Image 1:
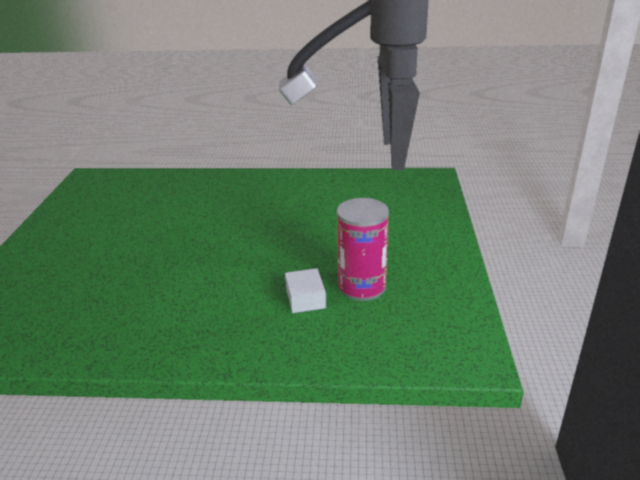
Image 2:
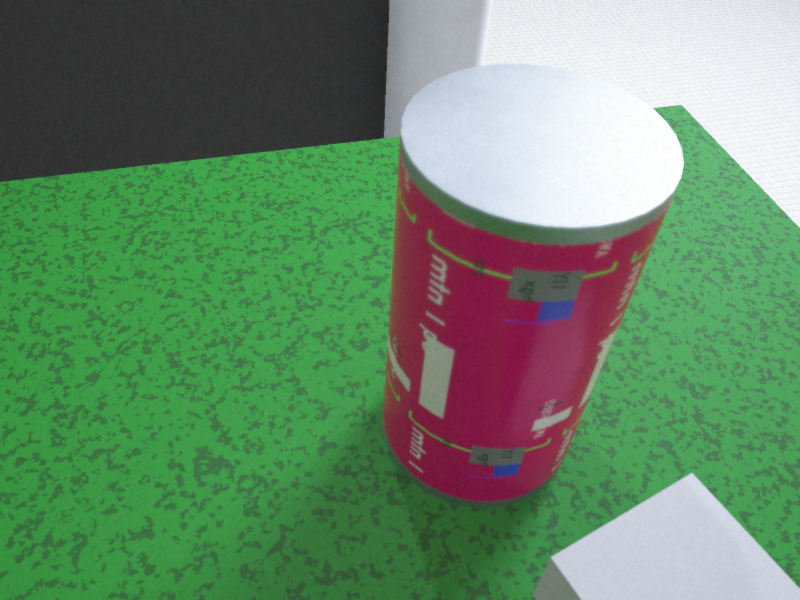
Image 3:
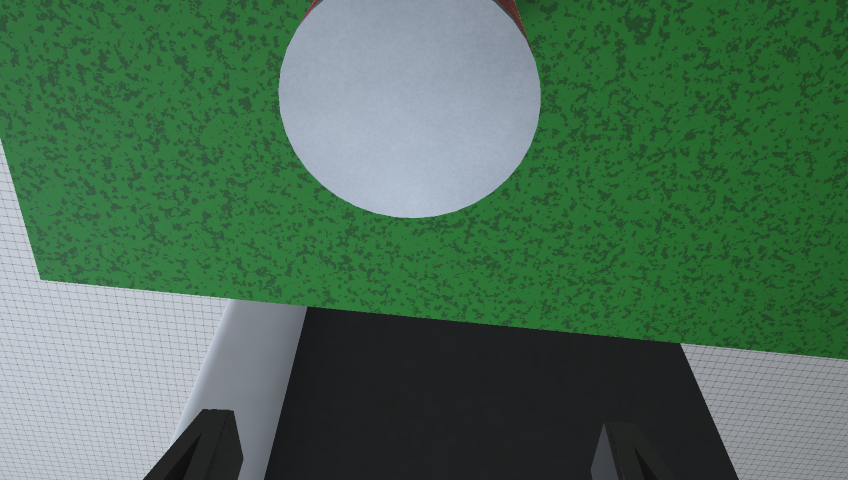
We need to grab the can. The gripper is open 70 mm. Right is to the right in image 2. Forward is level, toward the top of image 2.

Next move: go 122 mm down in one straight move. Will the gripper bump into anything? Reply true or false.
false
